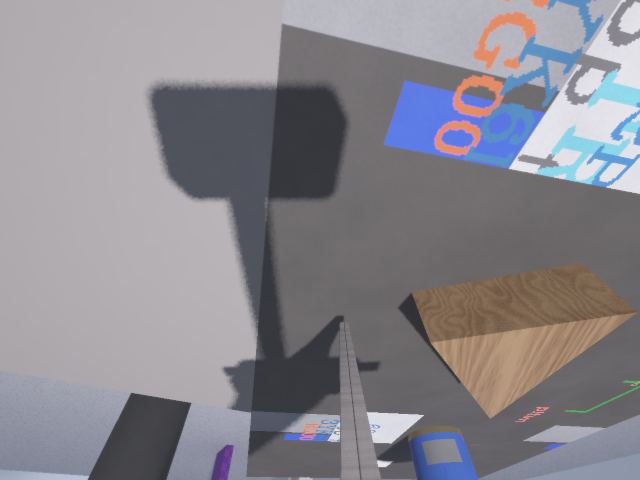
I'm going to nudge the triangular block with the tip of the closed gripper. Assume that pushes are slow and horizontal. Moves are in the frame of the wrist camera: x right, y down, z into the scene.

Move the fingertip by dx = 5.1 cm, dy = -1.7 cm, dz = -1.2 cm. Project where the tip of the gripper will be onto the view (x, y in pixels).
[455, 295]

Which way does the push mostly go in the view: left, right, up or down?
right

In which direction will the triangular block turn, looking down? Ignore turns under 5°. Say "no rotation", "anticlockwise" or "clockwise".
clockwise

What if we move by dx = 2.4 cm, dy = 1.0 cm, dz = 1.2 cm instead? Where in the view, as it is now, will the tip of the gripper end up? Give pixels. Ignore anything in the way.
[384, 334]
